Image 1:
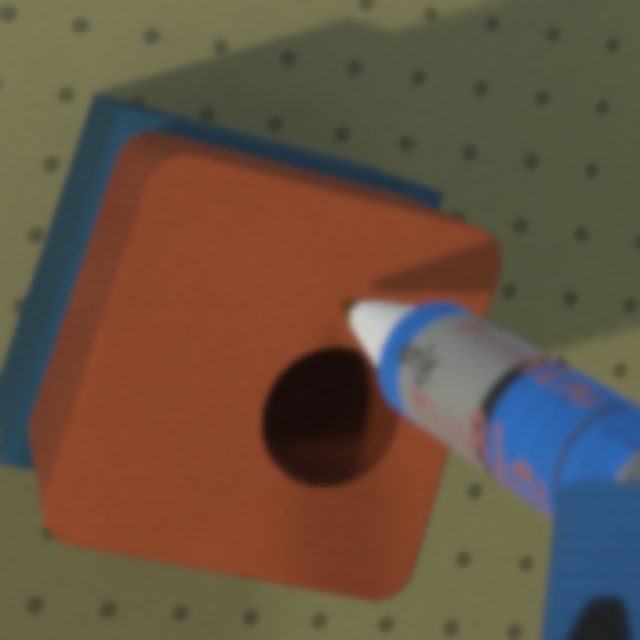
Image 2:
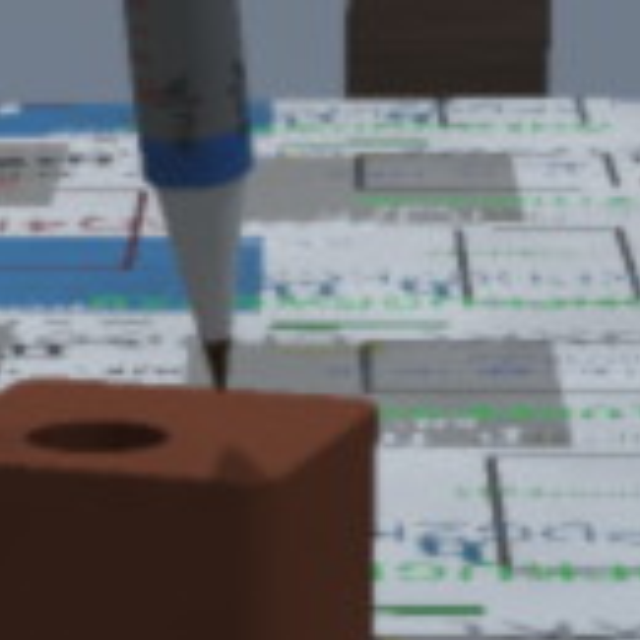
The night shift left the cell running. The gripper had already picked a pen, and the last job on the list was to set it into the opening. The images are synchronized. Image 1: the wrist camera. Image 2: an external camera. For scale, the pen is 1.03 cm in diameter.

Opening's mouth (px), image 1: (331, 416)
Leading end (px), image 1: (344, 304)
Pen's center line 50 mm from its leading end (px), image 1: (582, 453)
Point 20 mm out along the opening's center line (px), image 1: (370, 458)
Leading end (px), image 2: (221, 388)
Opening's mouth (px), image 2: (97, 436)
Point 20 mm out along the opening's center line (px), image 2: (98, 223)
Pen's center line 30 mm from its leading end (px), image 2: (188, 79)
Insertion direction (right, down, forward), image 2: [0.03, 0.93, 0.38]
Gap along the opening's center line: 4.7 mm
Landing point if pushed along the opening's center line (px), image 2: (220, 437)
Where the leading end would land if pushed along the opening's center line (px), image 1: (336, 297)

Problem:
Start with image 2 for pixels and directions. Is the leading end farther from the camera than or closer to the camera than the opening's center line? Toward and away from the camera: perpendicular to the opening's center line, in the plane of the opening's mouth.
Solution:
Closer

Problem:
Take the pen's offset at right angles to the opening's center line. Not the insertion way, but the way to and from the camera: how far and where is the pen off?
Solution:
0.8 mm too close to the camera

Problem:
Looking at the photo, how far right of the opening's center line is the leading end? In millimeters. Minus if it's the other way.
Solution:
11.5

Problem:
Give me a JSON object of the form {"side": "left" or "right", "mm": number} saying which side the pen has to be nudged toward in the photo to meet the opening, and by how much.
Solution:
{"side": "left", "mm": 11.5}

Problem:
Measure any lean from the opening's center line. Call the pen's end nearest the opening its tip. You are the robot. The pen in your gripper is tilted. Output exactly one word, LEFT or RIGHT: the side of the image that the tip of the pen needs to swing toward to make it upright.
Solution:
LEFT

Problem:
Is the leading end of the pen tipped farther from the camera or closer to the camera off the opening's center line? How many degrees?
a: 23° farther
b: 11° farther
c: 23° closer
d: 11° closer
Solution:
b

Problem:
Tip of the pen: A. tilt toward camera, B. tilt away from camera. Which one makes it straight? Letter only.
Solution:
A

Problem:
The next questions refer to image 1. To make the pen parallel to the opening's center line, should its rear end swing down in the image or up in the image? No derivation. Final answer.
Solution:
Up

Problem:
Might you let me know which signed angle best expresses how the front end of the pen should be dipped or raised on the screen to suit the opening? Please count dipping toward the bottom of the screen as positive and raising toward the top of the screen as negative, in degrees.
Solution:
+6°
